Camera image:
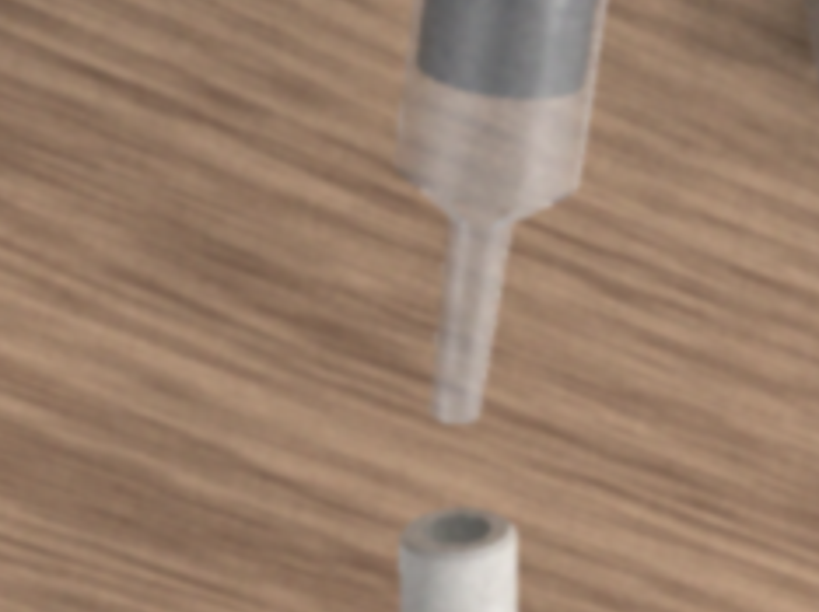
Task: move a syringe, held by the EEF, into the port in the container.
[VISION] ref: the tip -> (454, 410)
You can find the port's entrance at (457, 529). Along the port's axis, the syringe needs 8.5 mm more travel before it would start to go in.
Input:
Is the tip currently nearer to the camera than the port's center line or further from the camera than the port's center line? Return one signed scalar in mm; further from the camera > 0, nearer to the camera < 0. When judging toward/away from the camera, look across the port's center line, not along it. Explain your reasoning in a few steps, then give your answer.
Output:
Tip at (454, 410), port at (457, 529)
Gap along the axis ≈ 8.5 mm
Pushed straight in, it lands at (456, 540)
Its miss has a component of 11.2 px nearer to the camera
Scale that way ≈ 6.8 px/mm
Offset = 11.2 / 6.8 = 1.6 mm
=> -1.6

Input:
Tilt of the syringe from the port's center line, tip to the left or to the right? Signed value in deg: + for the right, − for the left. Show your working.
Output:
Tip at (454, 410)
20 mm back along its center line: (495, 111)
If it were straight, that would be at (449, 96)
The difference has a component of 44.8 px to the right
At about 16.46 px/mm, that's 44.8 / 16.46 = 2.7 mm
Its tail end leans asin(2.7 / 20) = 8° that way, so its tip points to the left
=> -8

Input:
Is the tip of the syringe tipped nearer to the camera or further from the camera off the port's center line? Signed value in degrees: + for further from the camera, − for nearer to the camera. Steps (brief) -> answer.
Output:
If it were straight, the syringe would be seen about 70° from end-on
It's seen about 61° from end-on
Its tail end leans 70 - 61 = 9° nearer to the camera, so its tip points further from the camera
=> 9

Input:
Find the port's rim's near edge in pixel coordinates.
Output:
(457, 544)

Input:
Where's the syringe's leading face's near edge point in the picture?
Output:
(453, 423)

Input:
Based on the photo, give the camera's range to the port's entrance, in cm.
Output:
10.7 cm

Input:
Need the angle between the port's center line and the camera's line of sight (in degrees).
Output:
66 degrees

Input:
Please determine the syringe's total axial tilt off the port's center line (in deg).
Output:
12 degrees
